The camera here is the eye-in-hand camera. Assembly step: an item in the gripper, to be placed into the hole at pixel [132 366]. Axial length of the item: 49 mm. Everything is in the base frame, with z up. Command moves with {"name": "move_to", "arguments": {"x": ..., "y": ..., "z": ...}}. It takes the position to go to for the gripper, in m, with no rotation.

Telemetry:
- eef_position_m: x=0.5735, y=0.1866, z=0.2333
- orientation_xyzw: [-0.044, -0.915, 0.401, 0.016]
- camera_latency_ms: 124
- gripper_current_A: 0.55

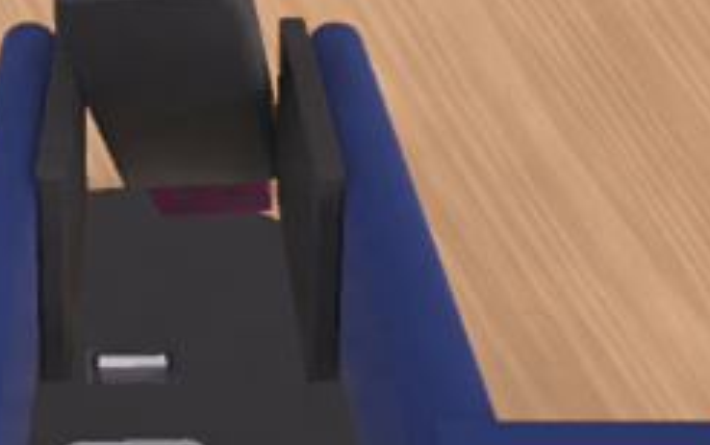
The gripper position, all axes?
x=0.5735, y=0.1866, z=0.2333
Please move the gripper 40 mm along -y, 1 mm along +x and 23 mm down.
{"name": "move_to", "arguments": {"x": 0.5745, "y": 0.1466, "z": 0.2103}}
